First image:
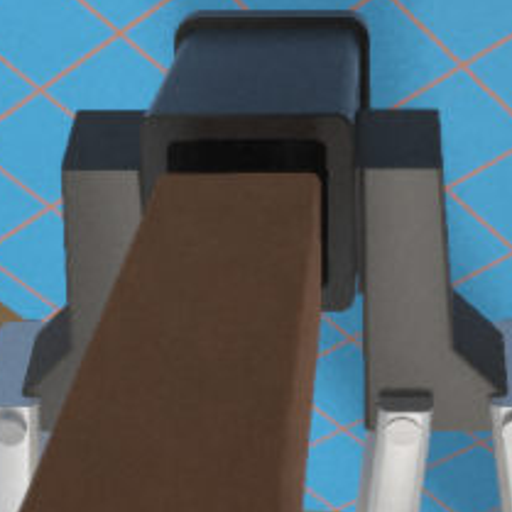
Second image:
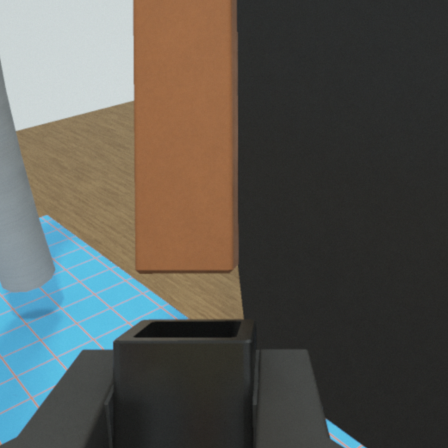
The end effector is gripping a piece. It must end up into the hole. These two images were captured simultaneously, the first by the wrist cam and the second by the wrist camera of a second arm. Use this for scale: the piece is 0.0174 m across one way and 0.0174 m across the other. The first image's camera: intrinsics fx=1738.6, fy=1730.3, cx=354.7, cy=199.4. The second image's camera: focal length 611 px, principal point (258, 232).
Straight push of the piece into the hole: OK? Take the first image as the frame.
Yes. It's lined up and straight, so guide it straight in.
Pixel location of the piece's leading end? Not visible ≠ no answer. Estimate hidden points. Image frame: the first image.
(241, 247)
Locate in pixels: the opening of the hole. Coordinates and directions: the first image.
(248, 215)
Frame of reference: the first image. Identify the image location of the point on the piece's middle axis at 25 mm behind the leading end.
(220, 334)
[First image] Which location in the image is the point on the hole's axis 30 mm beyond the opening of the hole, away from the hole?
(225, 311)
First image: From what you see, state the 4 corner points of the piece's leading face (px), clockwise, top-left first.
(164, 178), (313, 177), (315, 315), (170, 315)
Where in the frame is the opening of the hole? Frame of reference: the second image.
(190, 328)
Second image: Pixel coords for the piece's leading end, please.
(190, 270)
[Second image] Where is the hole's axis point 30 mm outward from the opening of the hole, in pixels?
(189, 170)
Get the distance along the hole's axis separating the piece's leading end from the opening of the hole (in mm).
11
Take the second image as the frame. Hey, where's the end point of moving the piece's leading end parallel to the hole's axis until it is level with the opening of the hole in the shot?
(190, 328)
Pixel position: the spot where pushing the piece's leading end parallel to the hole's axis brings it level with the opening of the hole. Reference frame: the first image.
(248, 215)
